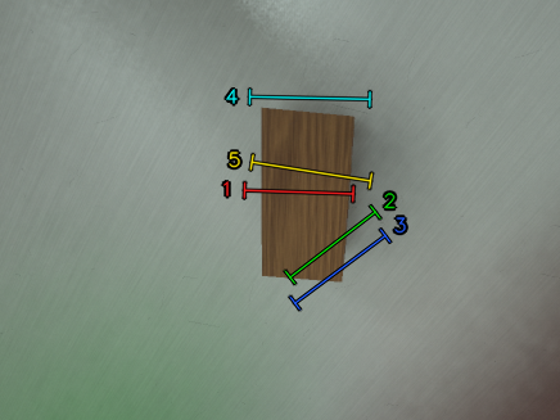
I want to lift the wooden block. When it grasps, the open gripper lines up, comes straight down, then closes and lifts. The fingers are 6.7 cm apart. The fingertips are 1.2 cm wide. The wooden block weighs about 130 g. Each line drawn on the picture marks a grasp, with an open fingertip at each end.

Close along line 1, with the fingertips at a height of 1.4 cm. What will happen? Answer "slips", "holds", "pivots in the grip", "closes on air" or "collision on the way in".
holds
